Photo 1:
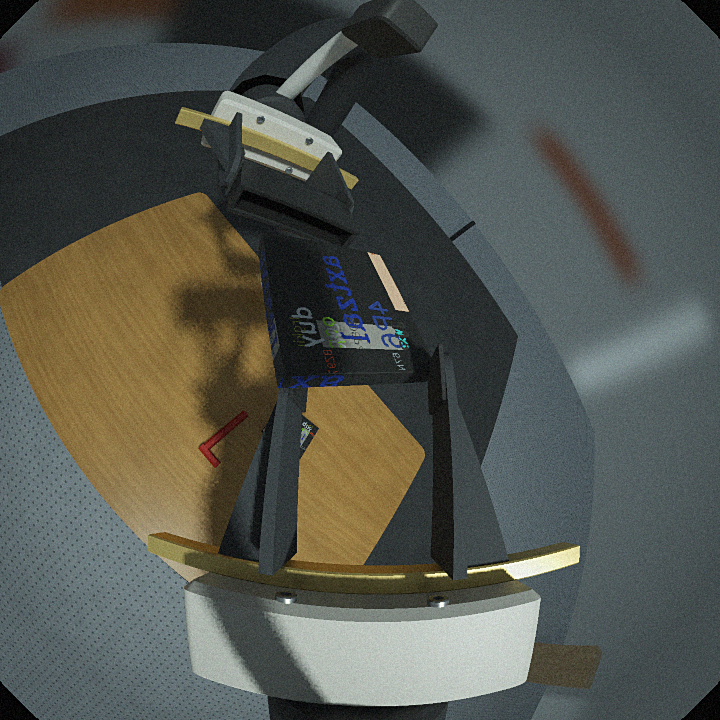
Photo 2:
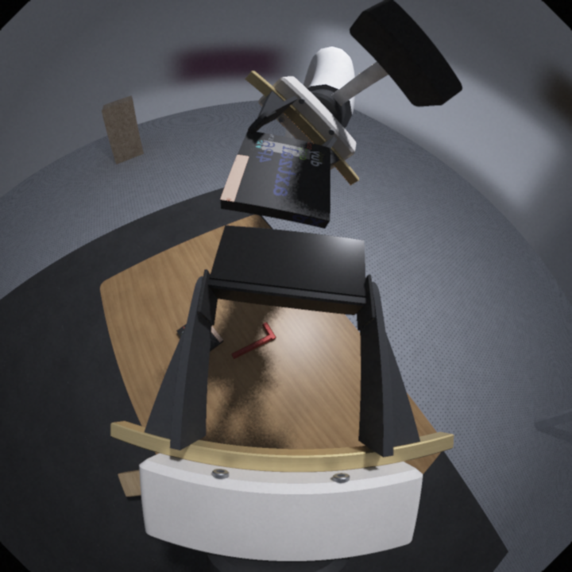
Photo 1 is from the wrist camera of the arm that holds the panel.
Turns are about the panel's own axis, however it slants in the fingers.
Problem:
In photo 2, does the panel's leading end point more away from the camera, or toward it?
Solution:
Toward
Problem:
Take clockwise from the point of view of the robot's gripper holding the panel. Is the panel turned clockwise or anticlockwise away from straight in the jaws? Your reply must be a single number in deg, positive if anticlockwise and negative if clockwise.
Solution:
-29
